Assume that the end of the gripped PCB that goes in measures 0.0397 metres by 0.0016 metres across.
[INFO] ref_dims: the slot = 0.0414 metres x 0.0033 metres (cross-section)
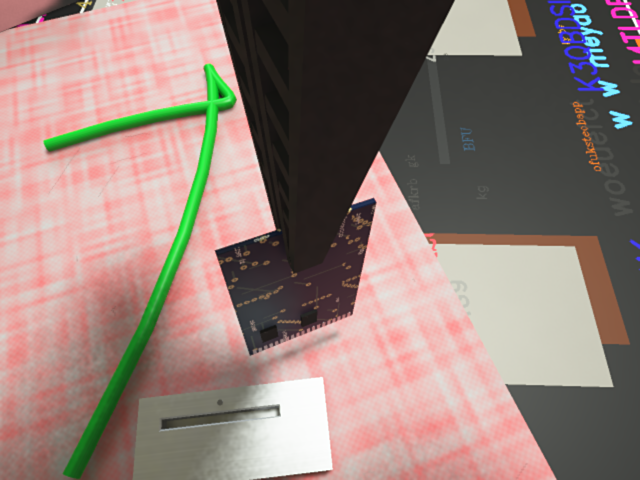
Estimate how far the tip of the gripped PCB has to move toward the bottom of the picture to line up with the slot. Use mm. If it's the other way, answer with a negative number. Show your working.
Tip at (301, 333), slot at (220, 417)
Gap along the axis ≈ 9.4 mm
Pushed straight in, it lands at (303, 340)
Its miss has a component of 77.2 px toward the top of the picture
Scale that way ≈ 2.83 px/mm
Offset = 77.2 / 2.83 = 27.3 mm
Final answer: 27.3
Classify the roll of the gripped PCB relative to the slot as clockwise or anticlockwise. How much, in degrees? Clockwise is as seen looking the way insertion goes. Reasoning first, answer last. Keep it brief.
Across its tip, its midline runs from (249, 353) to (351, 313)
Matched to the slot, that would run from (246, 338) to (355, 327)
So it's rolled about 17° anticlockwise
Final answer: Anticlockwise, 17°
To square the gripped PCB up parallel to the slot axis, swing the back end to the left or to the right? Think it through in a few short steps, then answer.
Tip at (301, 333)
30 mm back along its center line: (300, 296)
If it were straight, that would be at (296, 305)
The difference has a component of 4.1 px to the right
At about 3.32 px/mm, that's 4.1 / 3.32 = 1.2 mm
Its back end leans asin(1.2 / 30) = 2° that way, so its tip points to the left
Final answer: Left
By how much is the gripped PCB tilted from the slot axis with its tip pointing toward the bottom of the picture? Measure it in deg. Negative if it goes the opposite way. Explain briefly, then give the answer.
Tip at (301, 333)
30 mm back along its center line: (300, 296)
If it were straight, that would be at (296, 305)
The difference has a component of 8.8 px toward the top of the picture
At about 3.15 px/mm, that's 8.8 / 3.15 = 2.8 mm
Its back end leans asin(2.8 / 30) = 5° that way, so its tip points toward the bottom of the picture
Final answer: 5
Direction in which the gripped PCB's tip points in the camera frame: [-0.02, 0.55, 0.84]
